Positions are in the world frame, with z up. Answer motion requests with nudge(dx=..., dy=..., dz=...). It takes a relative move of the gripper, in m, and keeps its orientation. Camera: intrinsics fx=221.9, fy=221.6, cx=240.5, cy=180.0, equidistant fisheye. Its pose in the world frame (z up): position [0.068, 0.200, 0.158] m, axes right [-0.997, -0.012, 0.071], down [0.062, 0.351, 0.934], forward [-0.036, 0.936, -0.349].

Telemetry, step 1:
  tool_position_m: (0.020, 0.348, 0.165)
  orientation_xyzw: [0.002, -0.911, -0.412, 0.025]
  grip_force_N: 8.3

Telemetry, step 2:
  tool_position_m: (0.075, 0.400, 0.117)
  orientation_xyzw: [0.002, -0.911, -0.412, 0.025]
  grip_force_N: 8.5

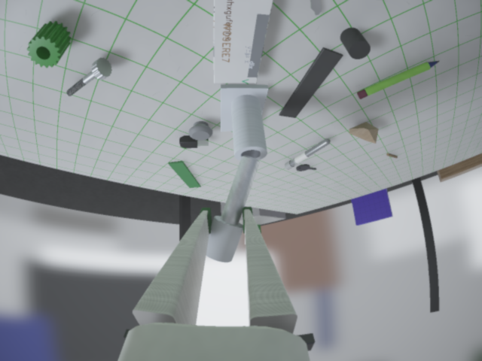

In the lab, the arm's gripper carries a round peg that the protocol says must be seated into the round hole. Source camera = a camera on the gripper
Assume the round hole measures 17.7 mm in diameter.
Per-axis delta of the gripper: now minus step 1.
(0.055, 0.052, -0.048)
